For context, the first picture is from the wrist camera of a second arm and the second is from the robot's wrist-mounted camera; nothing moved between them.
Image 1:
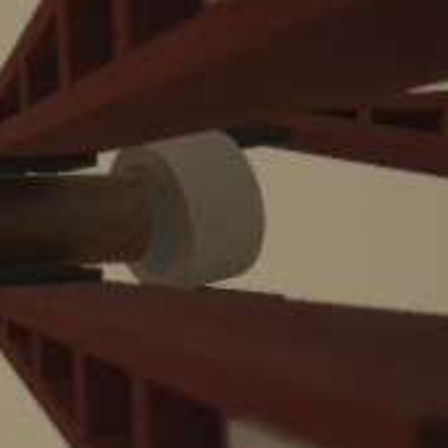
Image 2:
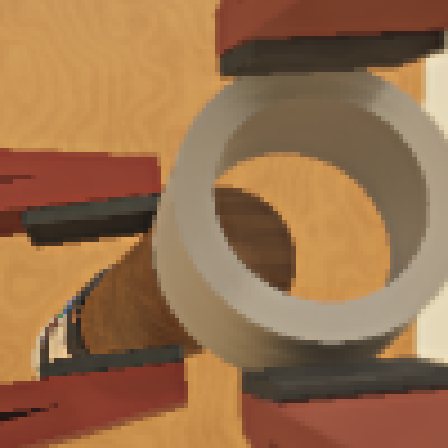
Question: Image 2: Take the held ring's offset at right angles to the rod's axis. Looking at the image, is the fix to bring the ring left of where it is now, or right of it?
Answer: The fix is to bring it left.
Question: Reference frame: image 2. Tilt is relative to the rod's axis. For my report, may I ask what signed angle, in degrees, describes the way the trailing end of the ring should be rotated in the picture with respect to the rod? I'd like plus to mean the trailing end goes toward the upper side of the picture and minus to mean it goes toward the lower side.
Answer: -11°
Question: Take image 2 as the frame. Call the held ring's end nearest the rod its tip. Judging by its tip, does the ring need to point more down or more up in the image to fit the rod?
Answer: up
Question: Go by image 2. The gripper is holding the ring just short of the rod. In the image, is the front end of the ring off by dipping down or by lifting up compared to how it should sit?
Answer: down
